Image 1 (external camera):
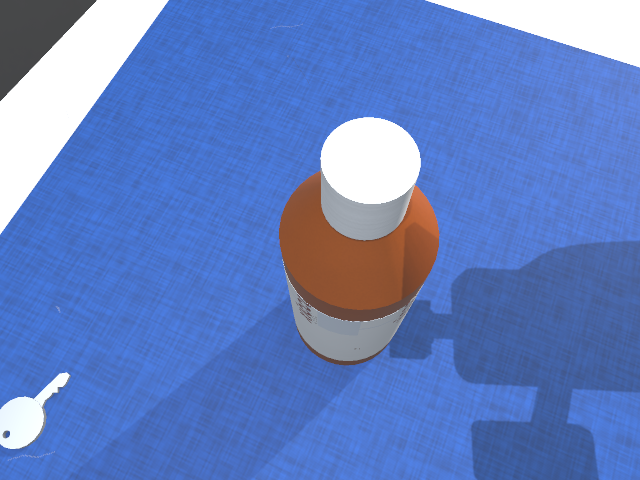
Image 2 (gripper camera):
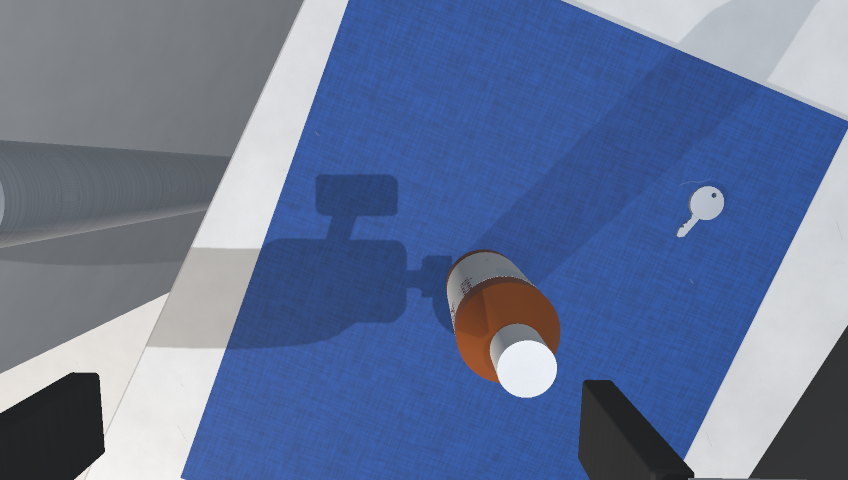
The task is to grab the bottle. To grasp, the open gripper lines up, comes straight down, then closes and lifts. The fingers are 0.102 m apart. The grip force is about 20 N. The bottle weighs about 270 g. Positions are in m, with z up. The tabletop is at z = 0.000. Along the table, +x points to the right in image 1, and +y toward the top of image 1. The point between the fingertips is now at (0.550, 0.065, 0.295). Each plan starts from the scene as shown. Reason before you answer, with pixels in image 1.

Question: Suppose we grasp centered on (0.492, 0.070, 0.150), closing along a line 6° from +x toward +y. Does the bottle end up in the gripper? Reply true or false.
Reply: Open fingertips: (217, 328) and (561, 290)
Their height above the table: 0.150 m
Way in: clear.
Between the pads: nothing. They close 0.016 m to the side of it.
Answer: false

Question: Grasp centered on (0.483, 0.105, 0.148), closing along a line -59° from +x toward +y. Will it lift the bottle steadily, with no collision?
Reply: Open fingertips: (277, 93) and (450, 339)
Their height above the table: 0.148 m
Way in: clear.
The fingers overlap it by 0.024 m from their tips.
Width at the pads: 0.027 m
Once gripped, the pads press on it head-on.
Weight: about 270 g
Center of mass: (352, 274), 0.004 m horizontally from the middle of where it's gripped
The pads can hold that.
Answer: Yes.

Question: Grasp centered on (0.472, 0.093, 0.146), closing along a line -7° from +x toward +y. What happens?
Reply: Open fingertips: (163, 224) and (483, 260)
Their height above the table: 0.146 m
Way in: clear.
The fingers overlap it by 0.026 m from their tips.
They meet a corner or a slope.
That's too steep for friction to hold.
Answer: It slips out as the fingers close.
